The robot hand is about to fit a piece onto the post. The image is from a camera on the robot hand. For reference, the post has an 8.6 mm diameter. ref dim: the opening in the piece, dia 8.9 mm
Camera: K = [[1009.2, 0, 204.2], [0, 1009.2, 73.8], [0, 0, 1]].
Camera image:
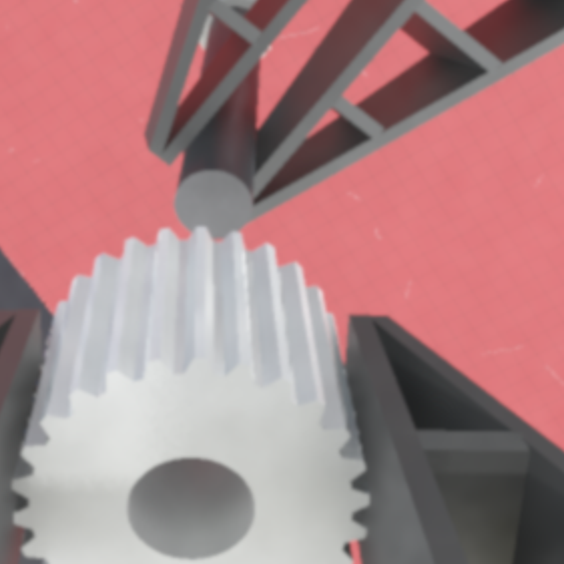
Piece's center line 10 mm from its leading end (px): x=192, y=433

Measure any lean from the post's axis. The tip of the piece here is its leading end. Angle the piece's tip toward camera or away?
toward

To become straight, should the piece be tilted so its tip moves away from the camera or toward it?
It should be tilted so its tip moves toward the camera.

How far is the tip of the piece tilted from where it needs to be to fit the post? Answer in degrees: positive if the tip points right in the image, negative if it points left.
-4°
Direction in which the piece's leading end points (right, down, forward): [0.00, -0.34, 0.94]
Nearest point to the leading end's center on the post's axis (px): x=193, y=355
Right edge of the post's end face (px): x=252, y=210
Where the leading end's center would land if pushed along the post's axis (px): x=213, y=205
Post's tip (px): x=213, y=205
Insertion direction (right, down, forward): [0.07, -0.38, 0.92]
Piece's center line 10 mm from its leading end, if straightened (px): x=182, y=438

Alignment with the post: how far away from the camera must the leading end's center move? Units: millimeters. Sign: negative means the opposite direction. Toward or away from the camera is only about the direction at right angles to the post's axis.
0.0
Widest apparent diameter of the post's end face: 79 px
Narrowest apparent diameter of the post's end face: 68 px
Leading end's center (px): x=193, y=355
